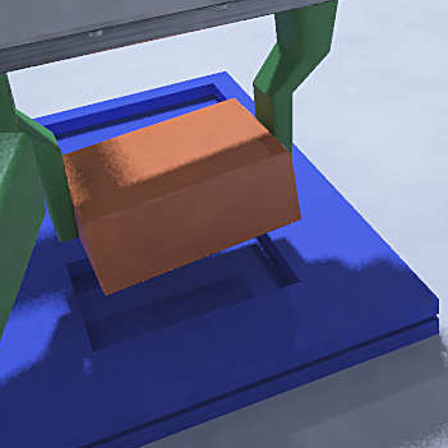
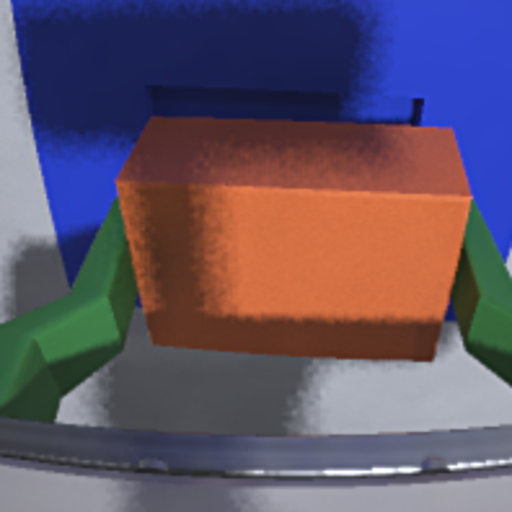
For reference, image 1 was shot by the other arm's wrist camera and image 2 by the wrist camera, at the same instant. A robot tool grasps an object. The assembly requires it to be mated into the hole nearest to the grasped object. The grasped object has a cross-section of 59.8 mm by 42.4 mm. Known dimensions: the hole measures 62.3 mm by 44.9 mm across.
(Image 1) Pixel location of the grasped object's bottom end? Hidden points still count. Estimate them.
x=183, y=221
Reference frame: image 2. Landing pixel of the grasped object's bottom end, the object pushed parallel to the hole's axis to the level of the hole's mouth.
x=300, y=167
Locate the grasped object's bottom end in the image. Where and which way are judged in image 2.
x=299, y=206
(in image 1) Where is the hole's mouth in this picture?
x=179, y=272
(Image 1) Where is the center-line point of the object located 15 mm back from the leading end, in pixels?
x=173, y=180
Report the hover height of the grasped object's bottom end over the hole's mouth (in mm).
15.6
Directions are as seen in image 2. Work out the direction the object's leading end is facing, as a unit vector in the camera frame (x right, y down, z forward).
[0.08, -0.56, 0.82]
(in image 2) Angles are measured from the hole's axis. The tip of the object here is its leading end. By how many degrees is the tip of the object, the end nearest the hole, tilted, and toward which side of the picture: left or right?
2.9° to the right
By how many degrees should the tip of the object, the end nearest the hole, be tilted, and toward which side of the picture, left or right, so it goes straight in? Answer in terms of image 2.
2.9° to the left
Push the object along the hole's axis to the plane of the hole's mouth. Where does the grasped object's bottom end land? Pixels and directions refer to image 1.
x=190, y=263
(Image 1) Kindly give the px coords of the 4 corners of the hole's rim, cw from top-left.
x=65, y=264, x=248, y=208, x=300, y=281, x=93, y=351
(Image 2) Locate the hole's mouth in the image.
x=280, y=175
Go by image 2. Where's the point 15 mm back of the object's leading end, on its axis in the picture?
x=293, y=252
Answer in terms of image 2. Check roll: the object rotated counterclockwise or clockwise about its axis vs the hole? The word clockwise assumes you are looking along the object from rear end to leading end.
Counterclockwise
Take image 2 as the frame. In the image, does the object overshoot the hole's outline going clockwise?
No.
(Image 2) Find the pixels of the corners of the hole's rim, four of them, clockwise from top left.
x=144, y=85, x=424, y=98, x=397, y=252, x=160, y=240
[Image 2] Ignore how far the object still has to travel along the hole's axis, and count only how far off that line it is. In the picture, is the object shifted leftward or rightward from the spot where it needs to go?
It's shifted rightward.
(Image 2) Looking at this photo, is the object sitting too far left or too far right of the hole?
It's sitting too far right.
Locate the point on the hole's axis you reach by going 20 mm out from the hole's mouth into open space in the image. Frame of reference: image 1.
x=169, y=218
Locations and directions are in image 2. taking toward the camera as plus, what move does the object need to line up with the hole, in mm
-2.7 mm
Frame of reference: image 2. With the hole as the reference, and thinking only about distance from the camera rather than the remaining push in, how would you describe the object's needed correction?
Further from the camera
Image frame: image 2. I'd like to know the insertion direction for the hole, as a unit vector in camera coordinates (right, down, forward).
[0.03, -0.56, 0.83]
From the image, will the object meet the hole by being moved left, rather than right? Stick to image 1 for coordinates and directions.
Yes
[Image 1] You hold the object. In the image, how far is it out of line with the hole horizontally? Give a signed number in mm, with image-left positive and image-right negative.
-4.0 mm
